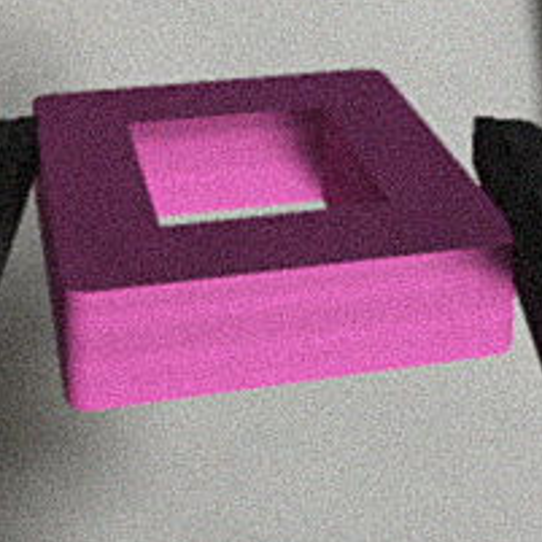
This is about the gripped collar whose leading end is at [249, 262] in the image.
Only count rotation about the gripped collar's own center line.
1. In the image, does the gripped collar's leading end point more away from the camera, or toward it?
Away
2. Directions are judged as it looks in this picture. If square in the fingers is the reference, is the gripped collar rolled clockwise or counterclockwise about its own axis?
Counterclockwise
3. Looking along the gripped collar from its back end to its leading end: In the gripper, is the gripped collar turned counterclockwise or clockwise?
Counterclockwise
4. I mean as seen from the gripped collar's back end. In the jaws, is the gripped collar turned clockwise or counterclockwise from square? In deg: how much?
Counterclockwise, 13°
